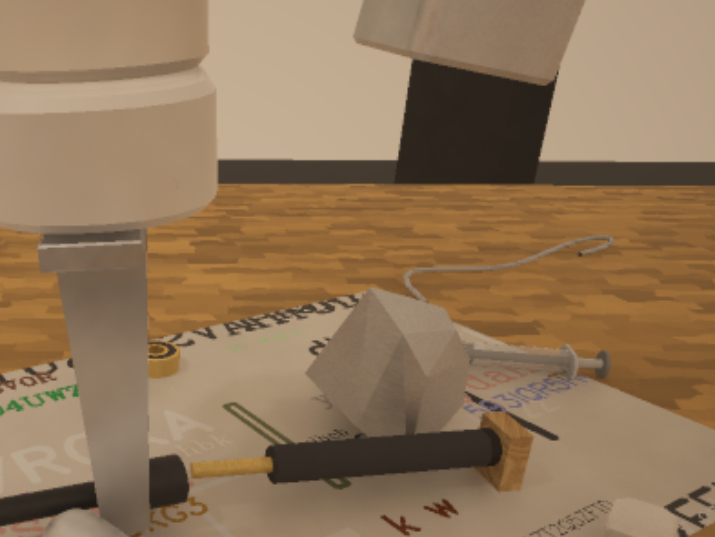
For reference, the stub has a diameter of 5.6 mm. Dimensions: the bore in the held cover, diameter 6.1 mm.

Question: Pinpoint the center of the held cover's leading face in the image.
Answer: [179, 478]
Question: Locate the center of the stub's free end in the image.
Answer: [191, 470]
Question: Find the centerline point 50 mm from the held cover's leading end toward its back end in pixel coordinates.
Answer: [34, 505]
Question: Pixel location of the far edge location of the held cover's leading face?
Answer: [170, 479]
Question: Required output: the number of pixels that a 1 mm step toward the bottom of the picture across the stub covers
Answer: 2.9
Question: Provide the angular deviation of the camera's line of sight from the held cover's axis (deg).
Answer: 69.0 degrees
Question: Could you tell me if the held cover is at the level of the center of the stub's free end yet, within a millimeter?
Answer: no
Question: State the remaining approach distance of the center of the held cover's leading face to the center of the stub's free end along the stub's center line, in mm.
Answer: 5.6 mm
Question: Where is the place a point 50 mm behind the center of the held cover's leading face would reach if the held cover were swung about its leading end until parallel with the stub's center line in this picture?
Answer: [29, 490]
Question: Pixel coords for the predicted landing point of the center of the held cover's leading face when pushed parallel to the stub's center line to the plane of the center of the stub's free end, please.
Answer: [195, 476]
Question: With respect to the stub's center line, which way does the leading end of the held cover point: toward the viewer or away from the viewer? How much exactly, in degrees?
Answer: away, 10.3 degrees
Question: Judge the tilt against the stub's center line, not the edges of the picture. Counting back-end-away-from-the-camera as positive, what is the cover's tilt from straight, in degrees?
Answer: -10.3 degrees
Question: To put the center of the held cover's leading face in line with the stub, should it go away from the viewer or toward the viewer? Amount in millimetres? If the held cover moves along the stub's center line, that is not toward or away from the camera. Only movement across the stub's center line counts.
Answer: Hard to tell from this view: probably between 0.0 mm and 13.0 mm away. A closer look or another angle would help.
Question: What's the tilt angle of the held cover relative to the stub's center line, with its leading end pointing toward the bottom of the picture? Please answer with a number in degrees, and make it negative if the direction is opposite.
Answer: -5.6
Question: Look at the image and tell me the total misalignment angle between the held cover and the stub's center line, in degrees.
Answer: 11.8 degrees
